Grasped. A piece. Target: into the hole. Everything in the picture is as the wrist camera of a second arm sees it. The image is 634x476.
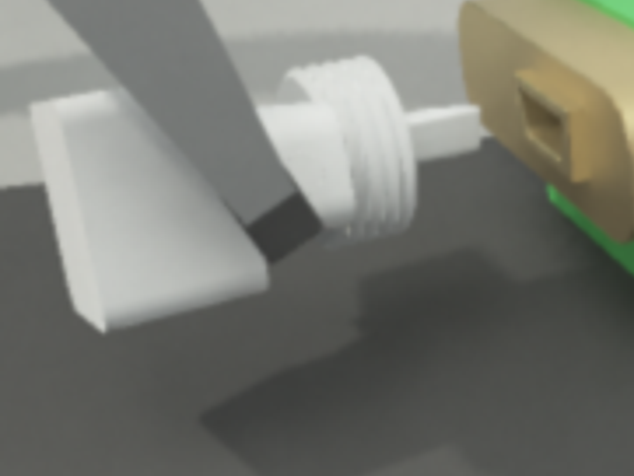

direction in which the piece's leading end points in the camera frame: [0.87, -0.21, 0.44]
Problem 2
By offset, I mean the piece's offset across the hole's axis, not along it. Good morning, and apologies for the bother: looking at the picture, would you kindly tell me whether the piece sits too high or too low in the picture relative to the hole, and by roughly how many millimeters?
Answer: Too high, by 3.1 mm
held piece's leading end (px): (460, 127)
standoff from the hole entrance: 18.1 mm
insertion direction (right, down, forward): [0.92, -0.21, 0.33]
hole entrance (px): (540, 125)
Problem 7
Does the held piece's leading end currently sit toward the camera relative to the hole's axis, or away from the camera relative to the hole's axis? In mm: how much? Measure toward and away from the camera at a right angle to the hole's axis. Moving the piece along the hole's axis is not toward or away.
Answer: Unclear from this view: probably between 8.0 mm toward and 2.0 mm away. A closer look or another angle would help.
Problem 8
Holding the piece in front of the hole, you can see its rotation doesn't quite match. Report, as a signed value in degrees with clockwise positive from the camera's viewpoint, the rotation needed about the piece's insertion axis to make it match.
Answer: +17 degrees
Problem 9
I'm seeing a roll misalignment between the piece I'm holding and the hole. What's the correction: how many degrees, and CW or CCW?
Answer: 17° CW
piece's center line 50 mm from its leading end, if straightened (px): (222, 178)
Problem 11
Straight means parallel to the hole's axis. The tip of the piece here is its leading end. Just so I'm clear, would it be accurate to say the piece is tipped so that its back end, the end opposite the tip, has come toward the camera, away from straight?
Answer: Yes
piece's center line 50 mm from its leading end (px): (227, 177)
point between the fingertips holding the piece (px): (248, 186)
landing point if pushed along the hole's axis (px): (539, 111)
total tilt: 7 degrees
